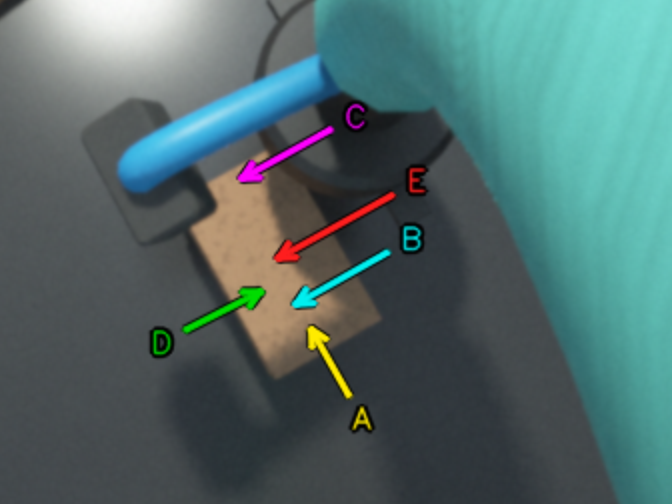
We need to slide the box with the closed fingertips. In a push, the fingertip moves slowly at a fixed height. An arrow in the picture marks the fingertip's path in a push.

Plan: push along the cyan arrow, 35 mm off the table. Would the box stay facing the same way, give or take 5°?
No

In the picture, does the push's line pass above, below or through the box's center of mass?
Below it

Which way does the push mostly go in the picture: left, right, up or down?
left

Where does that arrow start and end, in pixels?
From [387, 252] to [296, 304]
